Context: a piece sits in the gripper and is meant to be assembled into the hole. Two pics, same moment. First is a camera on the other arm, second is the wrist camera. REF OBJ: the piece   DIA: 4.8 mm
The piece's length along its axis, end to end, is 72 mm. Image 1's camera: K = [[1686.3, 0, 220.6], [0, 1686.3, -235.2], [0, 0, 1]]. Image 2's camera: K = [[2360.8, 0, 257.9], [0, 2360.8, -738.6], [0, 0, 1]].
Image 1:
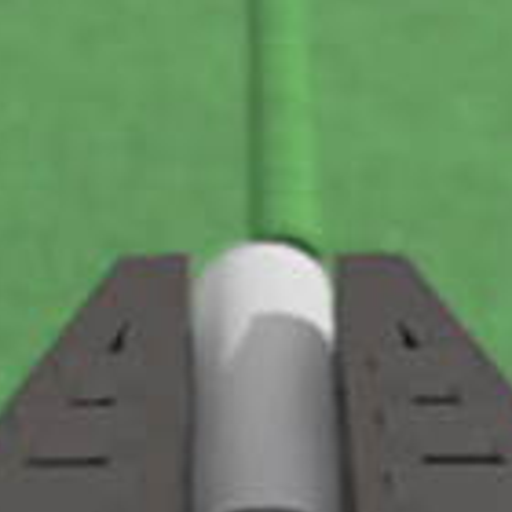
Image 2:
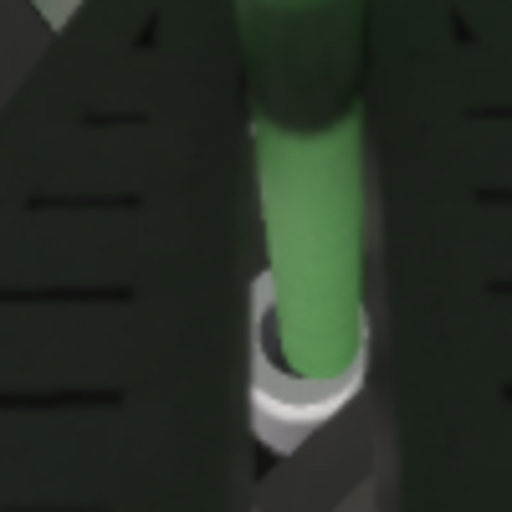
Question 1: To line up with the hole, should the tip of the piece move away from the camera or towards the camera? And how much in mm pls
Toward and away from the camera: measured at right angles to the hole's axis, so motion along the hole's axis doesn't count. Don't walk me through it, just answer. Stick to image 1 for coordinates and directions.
Towards, 0.4 mm

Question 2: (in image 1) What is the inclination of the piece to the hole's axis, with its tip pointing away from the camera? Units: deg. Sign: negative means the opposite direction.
+1
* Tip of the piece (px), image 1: [285, 259]
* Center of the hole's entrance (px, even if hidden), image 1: [262, 296]
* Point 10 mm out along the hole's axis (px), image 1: [260, 191]
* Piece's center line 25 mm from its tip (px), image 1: [276, 34]
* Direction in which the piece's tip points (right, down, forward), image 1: [-0.01, 0.44, -0.90]
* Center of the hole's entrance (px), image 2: [300, 332]
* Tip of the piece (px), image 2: [320, 337]
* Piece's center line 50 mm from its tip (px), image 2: [307, 108]
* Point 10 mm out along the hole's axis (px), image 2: [299, 297]
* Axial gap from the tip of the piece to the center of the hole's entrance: 3.7 mm
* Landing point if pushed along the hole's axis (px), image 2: [320, 349]
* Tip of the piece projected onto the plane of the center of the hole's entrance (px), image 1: [286, 300]

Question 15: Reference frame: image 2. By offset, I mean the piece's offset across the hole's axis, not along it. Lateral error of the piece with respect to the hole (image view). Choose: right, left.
Right

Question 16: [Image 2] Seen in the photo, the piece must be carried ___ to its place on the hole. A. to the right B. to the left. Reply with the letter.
B
